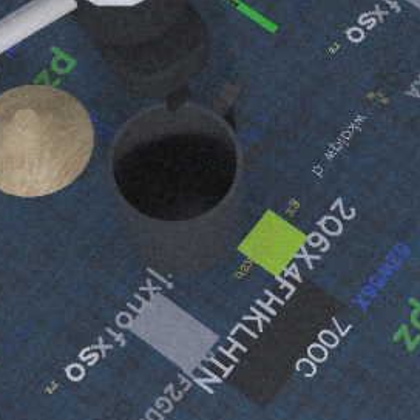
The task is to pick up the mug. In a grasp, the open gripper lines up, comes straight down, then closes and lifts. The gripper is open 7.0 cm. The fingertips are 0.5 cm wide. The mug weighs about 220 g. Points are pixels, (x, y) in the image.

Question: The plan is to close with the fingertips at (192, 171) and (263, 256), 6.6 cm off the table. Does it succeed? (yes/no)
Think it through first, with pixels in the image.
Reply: Way in: clear.
The fingers overlap it by 2.0 cm from their tips.
Width at the pads: 0.4 cm
Once gripped, the pads press on it about 5° from head-on.
Weight: about 220 g
Center of mass: (184, 186), 4.0 cm horizontally from the middle of where it's gripped
The pads can hold that.
Answer: yes
